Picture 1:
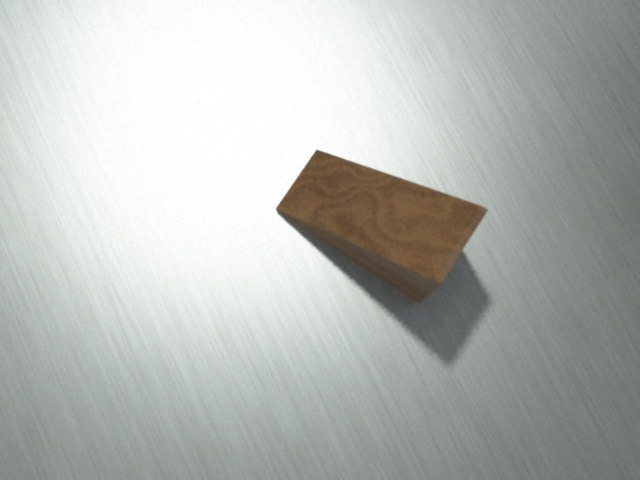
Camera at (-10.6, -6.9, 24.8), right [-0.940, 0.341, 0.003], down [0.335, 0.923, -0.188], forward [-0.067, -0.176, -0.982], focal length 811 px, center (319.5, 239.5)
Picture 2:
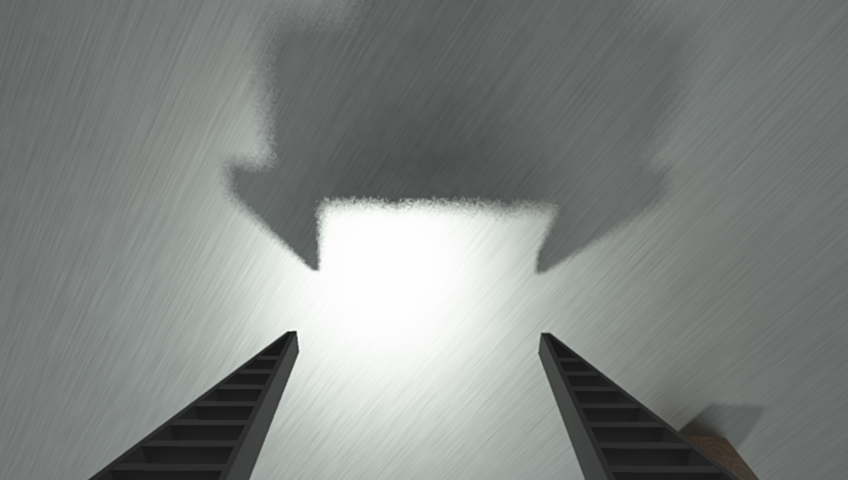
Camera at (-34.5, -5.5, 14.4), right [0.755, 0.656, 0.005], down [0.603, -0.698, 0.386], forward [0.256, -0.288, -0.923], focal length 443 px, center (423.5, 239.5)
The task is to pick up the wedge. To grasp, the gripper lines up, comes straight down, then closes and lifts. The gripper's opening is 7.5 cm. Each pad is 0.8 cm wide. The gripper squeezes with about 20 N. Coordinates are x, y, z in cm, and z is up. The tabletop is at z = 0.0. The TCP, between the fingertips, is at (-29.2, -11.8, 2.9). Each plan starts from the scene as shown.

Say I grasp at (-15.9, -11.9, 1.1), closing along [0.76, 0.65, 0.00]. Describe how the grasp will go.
It's held firmly, and lifts cleanly.

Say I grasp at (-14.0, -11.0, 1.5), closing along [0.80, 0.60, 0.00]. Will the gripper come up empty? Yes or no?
No

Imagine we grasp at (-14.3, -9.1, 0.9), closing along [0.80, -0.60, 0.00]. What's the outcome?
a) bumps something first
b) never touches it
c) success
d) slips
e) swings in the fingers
d

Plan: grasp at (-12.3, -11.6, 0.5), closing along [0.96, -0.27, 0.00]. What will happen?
A finger hits the wedge on the way in.

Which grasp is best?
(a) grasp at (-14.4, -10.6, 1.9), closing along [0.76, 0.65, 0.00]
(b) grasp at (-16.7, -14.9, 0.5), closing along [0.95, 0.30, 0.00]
(a)

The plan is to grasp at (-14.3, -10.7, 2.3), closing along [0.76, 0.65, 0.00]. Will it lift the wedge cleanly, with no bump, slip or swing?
Yes
